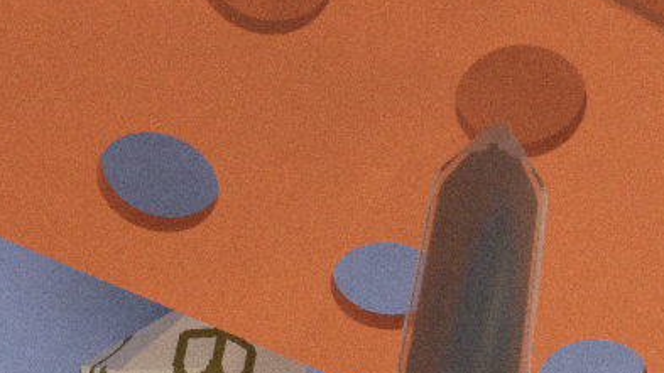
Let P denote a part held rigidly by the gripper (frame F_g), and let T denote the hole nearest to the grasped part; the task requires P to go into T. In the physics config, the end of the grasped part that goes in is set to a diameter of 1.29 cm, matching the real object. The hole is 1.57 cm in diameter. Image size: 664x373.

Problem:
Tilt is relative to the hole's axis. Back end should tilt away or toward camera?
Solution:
toward
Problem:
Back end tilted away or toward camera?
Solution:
away
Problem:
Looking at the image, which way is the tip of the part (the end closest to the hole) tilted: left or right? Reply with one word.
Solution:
right
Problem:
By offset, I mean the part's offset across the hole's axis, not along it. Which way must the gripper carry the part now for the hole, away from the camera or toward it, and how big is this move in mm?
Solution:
Away from the camera, 1 mm.
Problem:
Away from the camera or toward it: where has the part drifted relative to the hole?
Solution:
Toward it
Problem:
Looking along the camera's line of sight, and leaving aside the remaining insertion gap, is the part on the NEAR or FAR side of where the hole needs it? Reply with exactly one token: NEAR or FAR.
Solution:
NEAR
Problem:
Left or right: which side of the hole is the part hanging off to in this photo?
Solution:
left
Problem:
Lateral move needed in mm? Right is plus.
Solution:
3 mm
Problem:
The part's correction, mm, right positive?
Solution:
3 mm
